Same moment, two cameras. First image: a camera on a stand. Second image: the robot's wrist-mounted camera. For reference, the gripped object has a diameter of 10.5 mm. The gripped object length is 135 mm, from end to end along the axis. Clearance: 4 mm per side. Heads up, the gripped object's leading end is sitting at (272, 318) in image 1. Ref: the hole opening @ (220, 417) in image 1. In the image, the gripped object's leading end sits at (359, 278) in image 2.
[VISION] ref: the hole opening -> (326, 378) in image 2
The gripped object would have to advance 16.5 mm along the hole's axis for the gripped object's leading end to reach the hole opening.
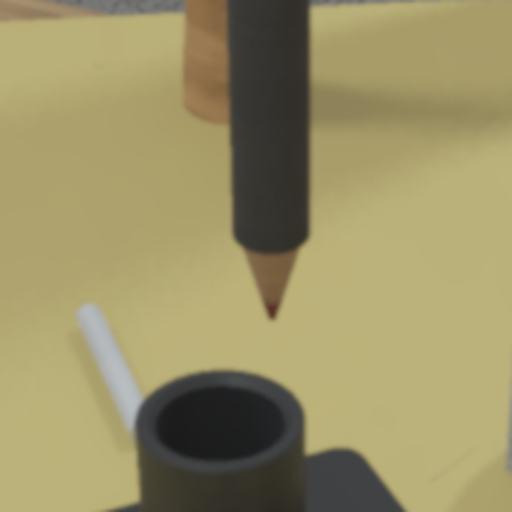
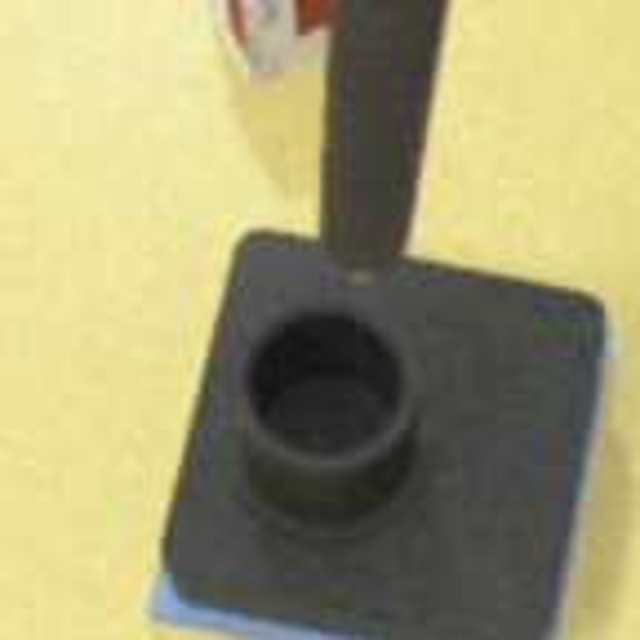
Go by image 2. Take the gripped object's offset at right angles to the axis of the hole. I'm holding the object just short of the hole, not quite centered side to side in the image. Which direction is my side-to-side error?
Rightward.

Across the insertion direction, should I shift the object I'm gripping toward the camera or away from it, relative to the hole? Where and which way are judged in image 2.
I should shift it toward the camera.

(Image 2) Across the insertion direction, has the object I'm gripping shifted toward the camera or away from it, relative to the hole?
It has shifted away from the camera.
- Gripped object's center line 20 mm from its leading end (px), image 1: (270, 195)
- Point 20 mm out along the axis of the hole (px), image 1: (215, 299)
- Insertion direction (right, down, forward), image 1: [-0.01, 0.79, 0.61]
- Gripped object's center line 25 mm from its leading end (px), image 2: (368, 190)
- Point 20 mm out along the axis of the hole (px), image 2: (324, 319)
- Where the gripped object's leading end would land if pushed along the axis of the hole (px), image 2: (358, 329)
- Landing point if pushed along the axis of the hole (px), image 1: (273, 414)
